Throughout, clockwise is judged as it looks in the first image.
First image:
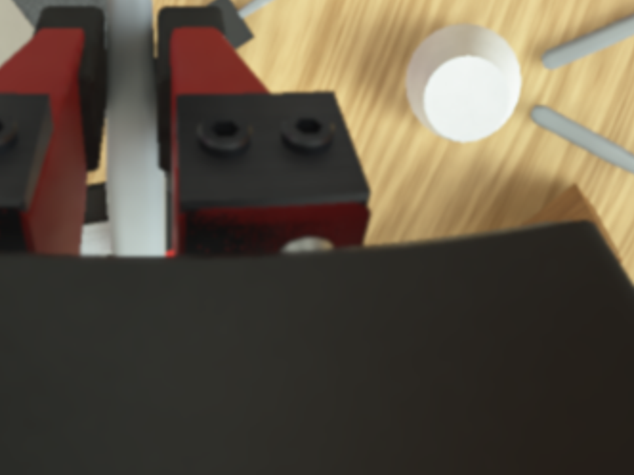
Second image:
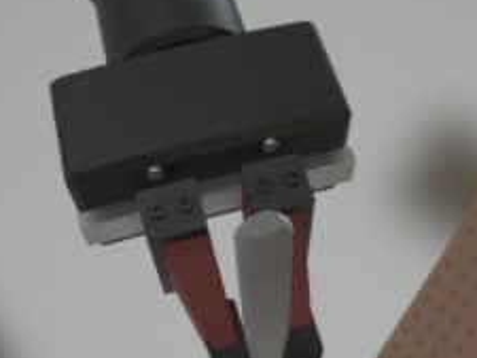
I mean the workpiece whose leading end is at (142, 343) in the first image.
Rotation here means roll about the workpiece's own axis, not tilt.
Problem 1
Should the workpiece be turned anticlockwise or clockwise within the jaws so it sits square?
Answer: anticlockwise
